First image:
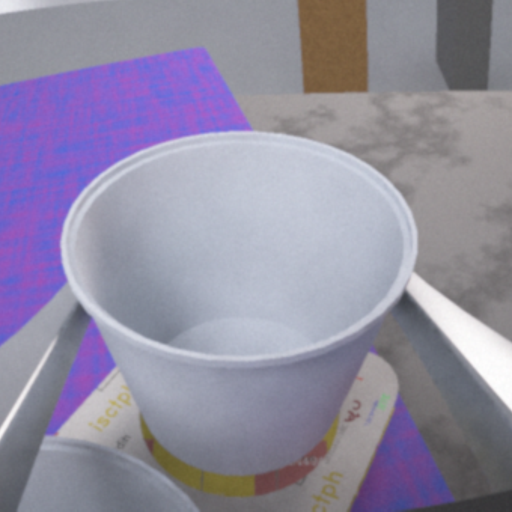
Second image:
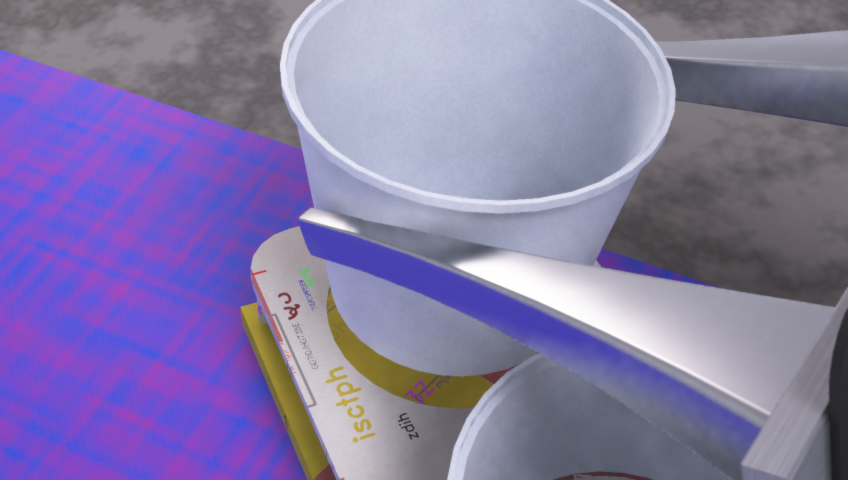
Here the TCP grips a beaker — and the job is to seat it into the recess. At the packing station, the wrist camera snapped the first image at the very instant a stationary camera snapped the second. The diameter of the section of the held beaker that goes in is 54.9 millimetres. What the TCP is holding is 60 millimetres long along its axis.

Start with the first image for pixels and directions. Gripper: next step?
It's lined up and straight, so slide it straight in.
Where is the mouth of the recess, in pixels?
(239, 408)
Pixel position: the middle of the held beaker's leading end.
(239, 388)
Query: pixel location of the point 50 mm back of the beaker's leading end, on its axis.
(239, 255)
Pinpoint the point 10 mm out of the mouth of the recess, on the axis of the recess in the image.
(239, 389)
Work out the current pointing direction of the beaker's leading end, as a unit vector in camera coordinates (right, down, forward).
[0.05, 0.85, 0.52]
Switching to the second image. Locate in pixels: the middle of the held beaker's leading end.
(451, 278)
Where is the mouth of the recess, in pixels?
(450, 306)
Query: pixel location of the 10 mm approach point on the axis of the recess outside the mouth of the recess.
(454, 278)
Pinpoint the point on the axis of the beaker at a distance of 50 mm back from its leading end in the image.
(473, 107)
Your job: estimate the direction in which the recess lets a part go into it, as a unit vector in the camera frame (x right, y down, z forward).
[-0.06, 0.69, 0.72]
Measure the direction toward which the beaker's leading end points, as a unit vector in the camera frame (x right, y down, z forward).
[-0.06, 0.69, 0.72]
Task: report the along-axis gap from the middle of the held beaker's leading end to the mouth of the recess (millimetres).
9.1 mm
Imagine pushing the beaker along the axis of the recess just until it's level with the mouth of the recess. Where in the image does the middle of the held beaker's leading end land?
(447, 305)
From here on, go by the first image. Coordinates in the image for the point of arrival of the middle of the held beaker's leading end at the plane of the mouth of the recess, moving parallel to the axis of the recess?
(239, 406)
